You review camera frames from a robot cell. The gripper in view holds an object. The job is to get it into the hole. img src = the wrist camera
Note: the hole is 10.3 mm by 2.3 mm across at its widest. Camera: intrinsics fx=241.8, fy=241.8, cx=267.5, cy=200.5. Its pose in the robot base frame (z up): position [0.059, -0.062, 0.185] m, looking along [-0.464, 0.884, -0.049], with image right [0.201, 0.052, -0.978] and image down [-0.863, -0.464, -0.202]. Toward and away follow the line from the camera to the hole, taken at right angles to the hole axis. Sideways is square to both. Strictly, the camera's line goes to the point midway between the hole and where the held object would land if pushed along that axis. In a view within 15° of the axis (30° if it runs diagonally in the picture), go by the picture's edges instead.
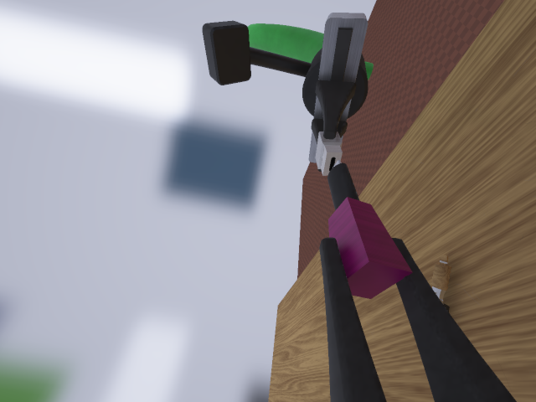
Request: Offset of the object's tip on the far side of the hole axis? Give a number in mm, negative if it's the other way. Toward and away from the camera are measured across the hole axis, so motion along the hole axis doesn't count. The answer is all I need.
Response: -6.1

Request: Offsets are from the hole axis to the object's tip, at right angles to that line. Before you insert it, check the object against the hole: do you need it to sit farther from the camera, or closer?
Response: Farther

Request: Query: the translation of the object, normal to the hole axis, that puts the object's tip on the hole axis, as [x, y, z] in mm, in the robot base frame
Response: [-5.5, 1.8, -2.5]

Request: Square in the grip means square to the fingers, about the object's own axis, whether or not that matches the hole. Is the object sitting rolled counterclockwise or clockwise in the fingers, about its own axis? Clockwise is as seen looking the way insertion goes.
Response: Clockwise

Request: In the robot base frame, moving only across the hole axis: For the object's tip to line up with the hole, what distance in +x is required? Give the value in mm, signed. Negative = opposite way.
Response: -5.5

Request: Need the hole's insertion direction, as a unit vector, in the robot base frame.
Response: [0.27, 0.96, 0.10]

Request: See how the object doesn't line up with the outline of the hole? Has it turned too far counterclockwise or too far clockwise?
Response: clockwise

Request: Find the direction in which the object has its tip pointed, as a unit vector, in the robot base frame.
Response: [0.27, 0.96, 0.08]
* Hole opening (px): (332, 164)
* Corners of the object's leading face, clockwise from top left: (338, 159), (340, 160), (332, 172), (329, 171)
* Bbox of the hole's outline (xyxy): [329, 157, 335, 171]
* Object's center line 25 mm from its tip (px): (344, 196)
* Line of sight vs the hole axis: 38 degrees
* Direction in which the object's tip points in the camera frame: [0.02, -0.69, 0.72]
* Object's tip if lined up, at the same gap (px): (335, 174)
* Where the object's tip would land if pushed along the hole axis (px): (331, 156)
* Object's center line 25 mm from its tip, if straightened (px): (344, 196)
